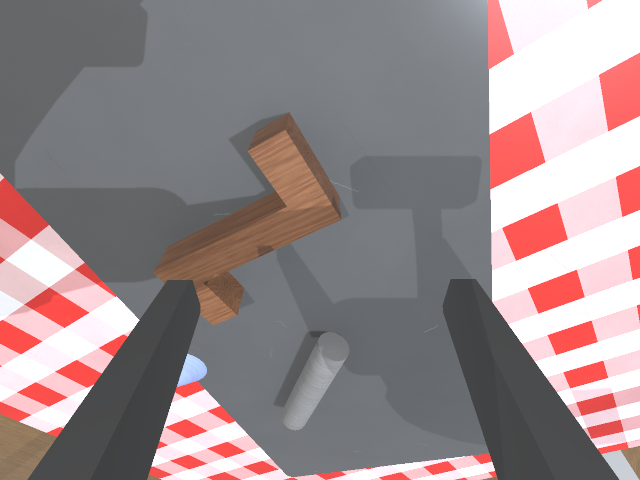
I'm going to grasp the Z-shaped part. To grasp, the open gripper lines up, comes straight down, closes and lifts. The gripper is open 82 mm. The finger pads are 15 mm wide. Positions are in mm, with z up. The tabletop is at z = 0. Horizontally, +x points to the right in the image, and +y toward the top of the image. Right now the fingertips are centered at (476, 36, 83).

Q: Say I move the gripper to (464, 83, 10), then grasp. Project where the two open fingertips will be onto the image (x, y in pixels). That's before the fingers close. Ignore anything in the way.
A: (194, 87) and (391, 86)

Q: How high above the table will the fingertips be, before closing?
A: 10 mm

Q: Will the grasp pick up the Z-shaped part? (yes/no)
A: no
